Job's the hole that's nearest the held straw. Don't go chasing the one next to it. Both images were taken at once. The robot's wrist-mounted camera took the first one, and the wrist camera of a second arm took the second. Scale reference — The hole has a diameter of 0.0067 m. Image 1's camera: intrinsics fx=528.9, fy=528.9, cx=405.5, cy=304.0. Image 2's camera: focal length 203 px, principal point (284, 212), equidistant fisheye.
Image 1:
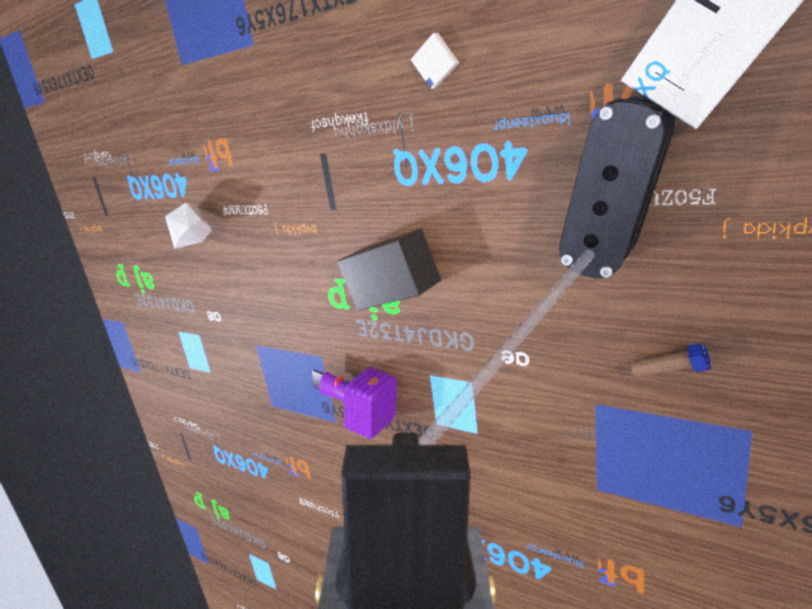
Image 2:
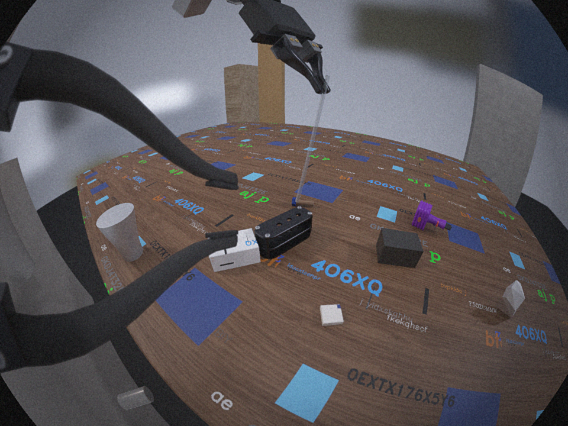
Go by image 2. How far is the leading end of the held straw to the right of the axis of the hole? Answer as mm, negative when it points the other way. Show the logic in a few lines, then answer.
Leading end at (297, 201), hole at (298, 214)
Gap along the axis ≈ 16.5 mm
Pushed straight in, it lands at (296, 213)
Its miss has a component of 2.0 px to the left
Scale that way ≈ 0.81 px/mm
Offset = 2.0 / 0.81 = 2.5 mm
=> -2.5
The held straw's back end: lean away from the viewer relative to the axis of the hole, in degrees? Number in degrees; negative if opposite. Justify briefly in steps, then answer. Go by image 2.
If it were straight, the held straw would be seen about 61° from end-on
It's seen about 66° from end-on
Its back end leans 66 - 61 = 5° away from the viewer, so its leading end points toward the viewer
=> 5
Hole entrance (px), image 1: (590, 241)
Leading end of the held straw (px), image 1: (589, 254)
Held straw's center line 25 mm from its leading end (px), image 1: (564, 282)
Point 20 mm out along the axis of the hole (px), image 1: (578, 254)
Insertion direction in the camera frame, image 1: [0.53, -0.37, 0.77]
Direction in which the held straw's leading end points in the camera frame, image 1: [0.60, -0.51, 0.62]
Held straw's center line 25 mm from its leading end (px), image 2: (301, 182)
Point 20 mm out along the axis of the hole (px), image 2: (299, 200)
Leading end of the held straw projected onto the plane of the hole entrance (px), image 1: (598, 243)
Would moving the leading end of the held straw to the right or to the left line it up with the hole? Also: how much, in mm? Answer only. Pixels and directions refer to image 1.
3.6 mm left
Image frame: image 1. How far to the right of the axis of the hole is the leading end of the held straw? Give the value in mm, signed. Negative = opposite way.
3.6
